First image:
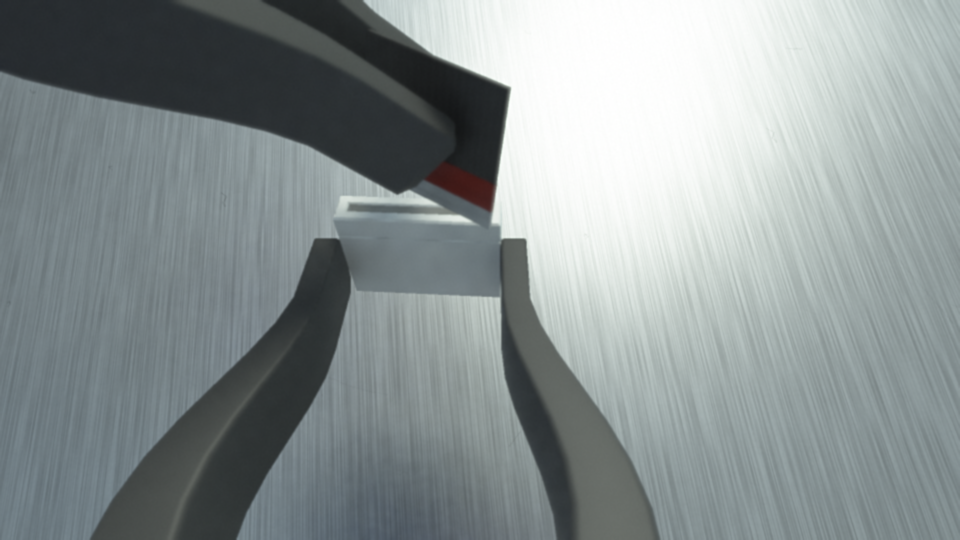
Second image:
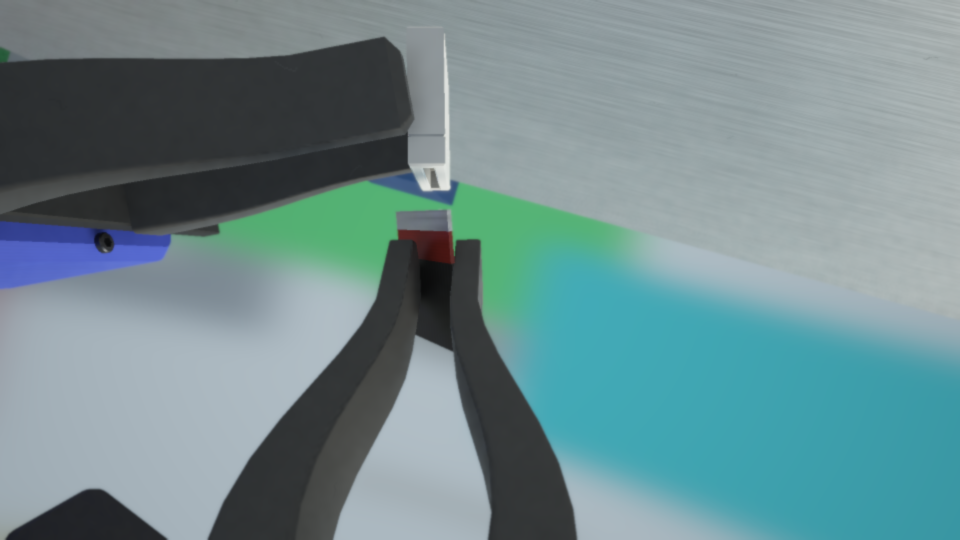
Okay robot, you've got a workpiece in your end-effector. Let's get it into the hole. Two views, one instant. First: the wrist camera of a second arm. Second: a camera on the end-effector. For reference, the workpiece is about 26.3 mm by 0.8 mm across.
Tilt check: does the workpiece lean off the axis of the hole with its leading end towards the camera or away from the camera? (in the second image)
Towards
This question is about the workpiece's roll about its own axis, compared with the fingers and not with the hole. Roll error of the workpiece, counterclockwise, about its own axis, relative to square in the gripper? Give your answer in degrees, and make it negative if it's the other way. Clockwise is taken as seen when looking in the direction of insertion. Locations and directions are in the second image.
-32
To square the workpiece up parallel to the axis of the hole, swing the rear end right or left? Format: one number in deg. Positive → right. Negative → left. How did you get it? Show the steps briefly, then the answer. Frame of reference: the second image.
Leading end at (420, 210)
20 mm back along its center line: (428, 306)
If it were straight, that would be at (421, 308)
The difference has a component of 6.2 px right
At about 4.87 px/mm, that's 6.2 / 4.87 = 1.3 mm
Its rear end leans asin(1.3 / 20) = 4° that way, so its leading end points left
=> -4
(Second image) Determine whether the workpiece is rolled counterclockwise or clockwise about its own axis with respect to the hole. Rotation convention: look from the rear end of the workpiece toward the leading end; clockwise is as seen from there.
Clockwise
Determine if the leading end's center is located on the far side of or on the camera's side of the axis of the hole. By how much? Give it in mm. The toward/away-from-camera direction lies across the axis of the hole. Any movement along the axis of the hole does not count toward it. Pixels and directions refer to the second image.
2.9 mm to the far side
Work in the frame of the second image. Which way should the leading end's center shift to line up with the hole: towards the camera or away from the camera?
Towards
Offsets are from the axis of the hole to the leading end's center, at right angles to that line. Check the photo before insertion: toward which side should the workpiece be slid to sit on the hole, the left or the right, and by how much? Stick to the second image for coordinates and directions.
The right, 2.4 mm
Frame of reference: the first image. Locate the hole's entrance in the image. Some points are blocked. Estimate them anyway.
(417, 209)
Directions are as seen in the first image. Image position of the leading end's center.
(427, 197)
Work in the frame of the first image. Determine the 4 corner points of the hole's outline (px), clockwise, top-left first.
(348, 202), (489, 207), (489, 215), (346, 210)
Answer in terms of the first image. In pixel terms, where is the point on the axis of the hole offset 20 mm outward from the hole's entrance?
(404, 123)
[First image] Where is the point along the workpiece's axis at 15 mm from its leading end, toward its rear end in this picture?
(429, 127)
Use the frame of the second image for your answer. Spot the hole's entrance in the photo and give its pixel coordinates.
(431, 179)
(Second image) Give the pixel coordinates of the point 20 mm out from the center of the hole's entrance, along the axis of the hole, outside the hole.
(433, 280)
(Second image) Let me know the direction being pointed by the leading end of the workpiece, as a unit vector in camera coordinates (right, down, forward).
[-0.07, -0.99, -0.12]
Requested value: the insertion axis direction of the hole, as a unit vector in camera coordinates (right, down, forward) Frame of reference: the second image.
[-0.01, -1.00, -0.01]
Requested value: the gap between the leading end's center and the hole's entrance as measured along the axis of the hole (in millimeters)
5.8
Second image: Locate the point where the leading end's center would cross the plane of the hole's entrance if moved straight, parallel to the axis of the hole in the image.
(420, 182)
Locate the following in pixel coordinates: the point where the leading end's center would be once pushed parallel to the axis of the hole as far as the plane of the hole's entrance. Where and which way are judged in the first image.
(430, 219)
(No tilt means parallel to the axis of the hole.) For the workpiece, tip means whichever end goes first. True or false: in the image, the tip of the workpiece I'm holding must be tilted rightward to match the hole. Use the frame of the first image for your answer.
True
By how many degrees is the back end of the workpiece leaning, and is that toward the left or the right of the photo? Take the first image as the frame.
7°, toward the right.
